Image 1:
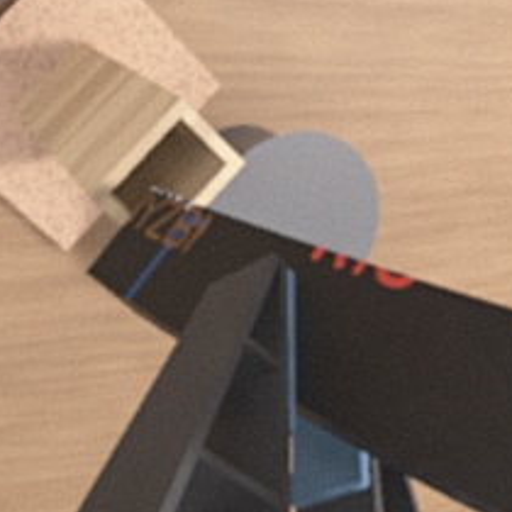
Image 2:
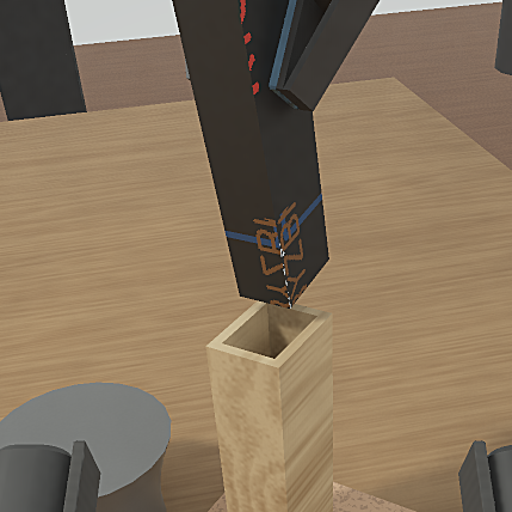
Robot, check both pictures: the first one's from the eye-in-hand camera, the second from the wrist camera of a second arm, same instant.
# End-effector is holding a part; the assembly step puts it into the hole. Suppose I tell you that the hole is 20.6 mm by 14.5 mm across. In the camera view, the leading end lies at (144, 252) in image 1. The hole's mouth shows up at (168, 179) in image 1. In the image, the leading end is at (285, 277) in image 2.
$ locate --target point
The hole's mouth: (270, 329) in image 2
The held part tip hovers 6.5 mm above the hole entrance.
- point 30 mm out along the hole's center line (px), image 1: (231, 230)
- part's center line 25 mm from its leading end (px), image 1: (211, 286)
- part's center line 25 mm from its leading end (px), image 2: (269, 186)
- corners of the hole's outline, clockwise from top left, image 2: (221, 343), (266, 302), (317, 315), (274, 358)
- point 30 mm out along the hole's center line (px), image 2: (262, 209)
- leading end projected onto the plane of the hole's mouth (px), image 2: (286, 300)
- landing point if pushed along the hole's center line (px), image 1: (134, 240)
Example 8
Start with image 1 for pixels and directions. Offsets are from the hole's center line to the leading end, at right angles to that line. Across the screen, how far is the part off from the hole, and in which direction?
7.7 mm to the left
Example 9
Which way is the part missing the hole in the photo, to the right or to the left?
It's missing it to the left.
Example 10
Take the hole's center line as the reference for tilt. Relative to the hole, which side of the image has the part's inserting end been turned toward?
Left
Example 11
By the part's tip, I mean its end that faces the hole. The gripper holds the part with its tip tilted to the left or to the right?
The tip is tilted to the left.
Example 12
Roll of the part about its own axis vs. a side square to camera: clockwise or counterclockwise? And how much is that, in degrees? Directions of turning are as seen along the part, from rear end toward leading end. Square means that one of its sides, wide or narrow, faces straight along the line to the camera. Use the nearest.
12° clockwise
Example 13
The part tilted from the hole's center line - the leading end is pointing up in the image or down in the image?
down
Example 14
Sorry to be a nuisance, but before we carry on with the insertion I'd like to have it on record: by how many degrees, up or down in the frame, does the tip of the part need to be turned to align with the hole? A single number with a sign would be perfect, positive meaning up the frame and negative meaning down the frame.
+6°
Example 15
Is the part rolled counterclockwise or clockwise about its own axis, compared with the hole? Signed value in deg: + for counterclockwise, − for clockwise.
0
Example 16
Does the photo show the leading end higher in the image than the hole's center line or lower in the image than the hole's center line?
lower
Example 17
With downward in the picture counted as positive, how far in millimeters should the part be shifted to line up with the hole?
-11.5 mm
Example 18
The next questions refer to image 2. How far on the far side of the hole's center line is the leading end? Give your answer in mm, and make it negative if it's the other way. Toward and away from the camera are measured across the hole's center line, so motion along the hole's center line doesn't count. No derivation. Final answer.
13.1
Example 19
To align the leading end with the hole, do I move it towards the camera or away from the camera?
towards
